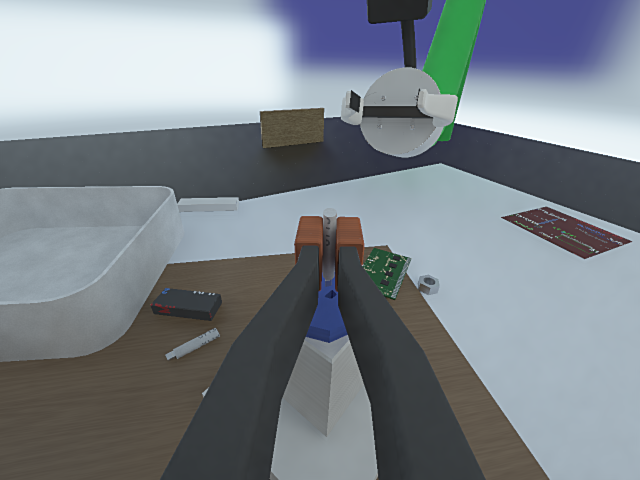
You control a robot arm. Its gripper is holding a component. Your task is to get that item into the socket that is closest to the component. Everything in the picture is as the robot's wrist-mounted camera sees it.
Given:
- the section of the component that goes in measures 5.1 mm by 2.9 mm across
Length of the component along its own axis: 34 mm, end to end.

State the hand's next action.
Roll the component 37° clockwise, as seen from its back end. Move the component 1.5 mm right. Then guide it straight in.

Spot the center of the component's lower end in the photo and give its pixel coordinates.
(328, 283)

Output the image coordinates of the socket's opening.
(331, 294)

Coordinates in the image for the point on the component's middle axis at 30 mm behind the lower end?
(329, 221)

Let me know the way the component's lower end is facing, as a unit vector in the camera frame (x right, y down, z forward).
[0.00, 0.86, 0.52]

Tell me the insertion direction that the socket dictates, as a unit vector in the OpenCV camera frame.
[-0.02, 0.84, 0.54]

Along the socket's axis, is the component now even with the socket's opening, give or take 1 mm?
No

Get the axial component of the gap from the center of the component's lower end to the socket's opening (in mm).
6.6 mm

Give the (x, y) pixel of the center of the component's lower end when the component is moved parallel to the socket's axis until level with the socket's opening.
(327, 294)

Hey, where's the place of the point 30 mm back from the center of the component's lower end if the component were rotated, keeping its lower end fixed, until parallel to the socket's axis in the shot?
(331, 222)

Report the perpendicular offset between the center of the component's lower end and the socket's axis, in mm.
1.5 mm
